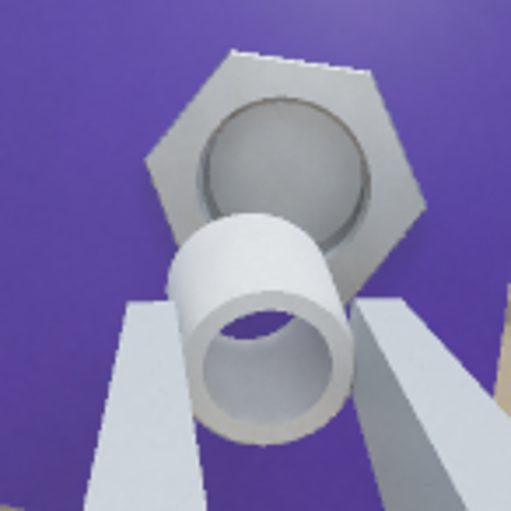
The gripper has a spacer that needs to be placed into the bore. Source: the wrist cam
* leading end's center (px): x=248, y=288
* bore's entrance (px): x=282, y=183
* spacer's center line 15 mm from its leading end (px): x=262, y=346
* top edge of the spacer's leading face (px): x=250, y=213
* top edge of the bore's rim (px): x=282, y=102
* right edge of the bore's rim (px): x=365, y=185
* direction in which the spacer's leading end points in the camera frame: [-0.02, -0.25, 0.97]
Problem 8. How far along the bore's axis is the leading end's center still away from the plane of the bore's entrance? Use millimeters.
Hard to tell from nearly end-on: about 17 to 38 mm. A side view would help.
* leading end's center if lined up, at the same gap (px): x=277, y=208
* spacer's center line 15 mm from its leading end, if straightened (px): x=241, y=313
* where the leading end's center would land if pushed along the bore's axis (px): x=257, y=253
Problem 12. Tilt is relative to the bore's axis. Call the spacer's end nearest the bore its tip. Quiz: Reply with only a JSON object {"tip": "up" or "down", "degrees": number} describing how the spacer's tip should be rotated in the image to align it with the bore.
{"tip": "down", "degrees": 17}
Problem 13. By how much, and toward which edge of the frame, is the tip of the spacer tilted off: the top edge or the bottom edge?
17° toward the top edge
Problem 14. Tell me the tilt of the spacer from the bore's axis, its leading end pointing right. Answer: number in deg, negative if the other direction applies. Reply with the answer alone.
-10
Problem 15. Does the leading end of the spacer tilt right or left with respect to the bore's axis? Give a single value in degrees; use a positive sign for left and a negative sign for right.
10
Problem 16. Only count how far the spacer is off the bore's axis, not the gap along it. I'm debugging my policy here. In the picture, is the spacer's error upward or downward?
Downward
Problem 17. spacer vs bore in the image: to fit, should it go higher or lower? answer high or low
high
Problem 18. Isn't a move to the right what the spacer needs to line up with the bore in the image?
Yes
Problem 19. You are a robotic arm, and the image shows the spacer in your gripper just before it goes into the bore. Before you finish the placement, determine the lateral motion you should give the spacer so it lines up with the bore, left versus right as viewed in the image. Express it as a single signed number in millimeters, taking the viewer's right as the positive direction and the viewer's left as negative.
+4.2 mm
